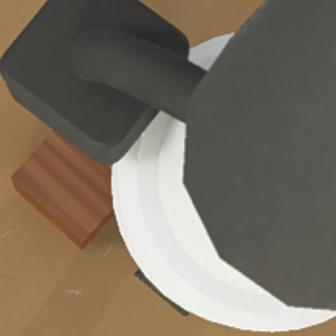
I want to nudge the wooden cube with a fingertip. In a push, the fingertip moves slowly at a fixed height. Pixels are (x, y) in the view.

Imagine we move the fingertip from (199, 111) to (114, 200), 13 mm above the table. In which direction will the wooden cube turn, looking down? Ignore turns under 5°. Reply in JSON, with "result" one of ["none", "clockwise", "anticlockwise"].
{"result": "clockwise"}
